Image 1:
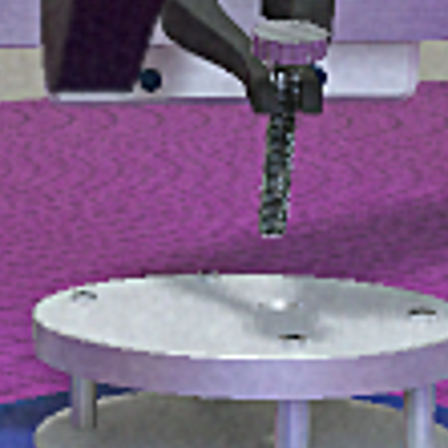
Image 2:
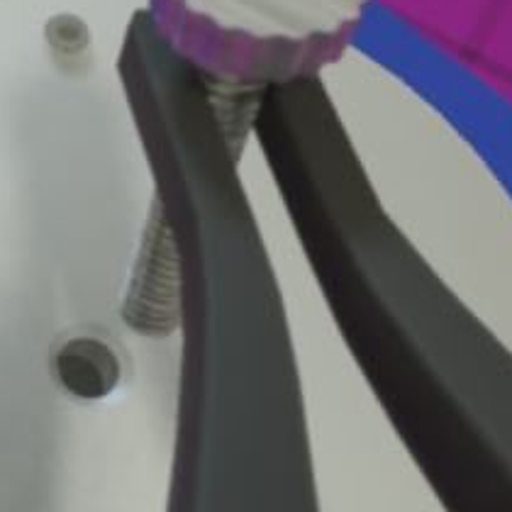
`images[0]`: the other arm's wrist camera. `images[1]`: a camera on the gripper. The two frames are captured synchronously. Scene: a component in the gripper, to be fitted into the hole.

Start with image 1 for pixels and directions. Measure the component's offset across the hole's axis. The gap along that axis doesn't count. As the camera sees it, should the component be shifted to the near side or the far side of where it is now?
the far side
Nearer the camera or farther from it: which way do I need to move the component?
Farther from it.
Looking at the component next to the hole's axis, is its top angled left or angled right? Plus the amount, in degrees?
Right, 4°
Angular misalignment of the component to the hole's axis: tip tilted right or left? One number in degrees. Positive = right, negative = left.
-4
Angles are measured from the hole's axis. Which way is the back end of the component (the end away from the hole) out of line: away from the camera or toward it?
Toward it
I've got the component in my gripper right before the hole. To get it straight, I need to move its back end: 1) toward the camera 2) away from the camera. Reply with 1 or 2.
2
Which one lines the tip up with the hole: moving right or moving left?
Right
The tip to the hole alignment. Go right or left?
Right
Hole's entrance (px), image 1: (279, 305)
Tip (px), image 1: (271, 231)
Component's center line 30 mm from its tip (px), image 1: (286, 66)
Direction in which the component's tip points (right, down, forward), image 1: [0.01, 0.90, 0.43]
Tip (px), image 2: (150, 313)
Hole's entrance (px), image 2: (90, 364)
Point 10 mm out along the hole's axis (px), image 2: (120, 331)
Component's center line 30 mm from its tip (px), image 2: (238, 39)
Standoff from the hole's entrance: 13 mm
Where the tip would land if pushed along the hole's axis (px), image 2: (108, 358)
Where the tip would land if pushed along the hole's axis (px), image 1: (270, 305)
